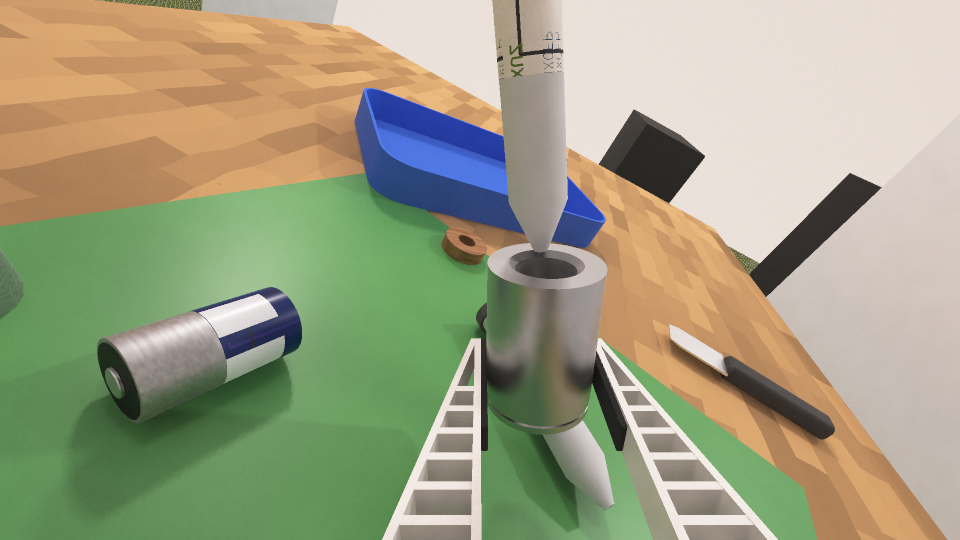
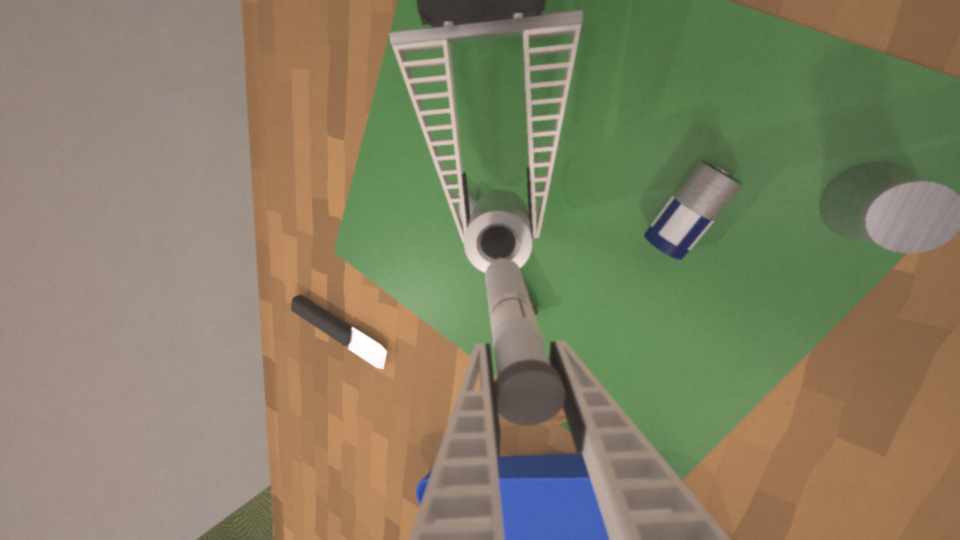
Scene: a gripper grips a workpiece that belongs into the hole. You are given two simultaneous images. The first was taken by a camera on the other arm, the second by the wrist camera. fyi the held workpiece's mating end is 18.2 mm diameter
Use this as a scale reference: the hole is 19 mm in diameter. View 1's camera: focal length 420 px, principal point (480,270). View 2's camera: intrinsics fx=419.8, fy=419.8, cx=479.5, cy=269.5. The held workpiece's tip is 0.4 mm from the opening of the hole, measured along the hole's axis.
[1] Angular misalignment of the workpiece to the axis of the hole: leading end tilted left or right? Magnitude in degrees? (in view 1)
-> 7° right
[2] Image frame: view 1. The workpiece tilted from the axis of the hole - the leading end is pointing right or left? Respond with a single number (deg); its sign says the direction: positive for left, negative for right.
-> -7
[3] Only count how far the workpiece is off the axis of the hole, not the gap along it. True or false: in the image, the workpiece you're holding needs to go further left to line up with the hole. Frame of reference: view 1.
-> False
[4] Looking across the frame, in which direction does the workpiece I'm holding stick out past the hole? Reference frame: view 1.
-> To the left.
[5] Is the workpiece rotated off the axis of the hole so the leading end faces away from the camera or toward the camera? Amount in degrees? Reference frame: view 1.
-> 1° toward
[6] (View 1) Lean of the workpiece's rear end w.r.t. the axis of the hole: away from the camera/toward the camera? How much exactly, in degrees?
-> 1° away
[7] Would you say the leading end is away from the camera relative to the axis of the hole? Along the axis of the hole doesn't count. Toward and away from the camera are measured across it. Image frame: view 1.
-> Yes
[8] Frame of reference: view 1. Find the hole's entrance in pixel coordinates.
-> (546,263)
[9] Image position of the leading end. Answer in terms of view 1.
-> (540,249)
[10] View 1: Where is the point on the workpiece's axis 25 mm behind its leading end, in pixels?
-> (536,172)
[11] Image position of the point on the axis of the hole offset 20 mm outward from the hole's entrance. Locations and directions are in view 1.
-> (551,198)
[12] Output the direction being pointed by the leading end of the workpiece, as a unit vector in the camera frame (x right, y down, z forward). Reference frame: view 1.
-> [0.10, 0.93, 0.36]
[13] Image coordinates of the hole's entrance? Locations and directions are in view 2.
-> (497,244)
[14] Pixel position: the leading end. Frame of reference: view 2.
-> (500,262)
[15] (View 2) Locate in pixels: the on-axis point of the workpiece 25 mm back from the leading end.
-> (504,283)
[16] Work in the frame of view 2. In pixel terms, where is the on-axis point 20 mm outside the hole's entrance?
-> (496,258)
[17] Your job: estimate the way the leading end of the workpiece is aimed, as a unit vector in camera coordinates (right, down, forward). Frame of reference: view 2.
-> [-0.05, -0.42, 0.90]
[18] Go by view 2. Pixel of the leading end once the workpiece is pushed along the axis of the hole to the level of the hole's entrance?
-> (500,261)
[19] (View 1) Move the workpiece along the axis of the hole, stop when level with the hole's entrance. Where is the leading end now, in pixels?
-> (540,251)
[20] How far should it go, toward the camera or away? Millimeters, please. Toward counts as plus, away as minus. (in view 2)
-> +10 mm
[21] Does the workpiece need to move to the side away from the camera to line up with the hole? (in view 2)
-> No
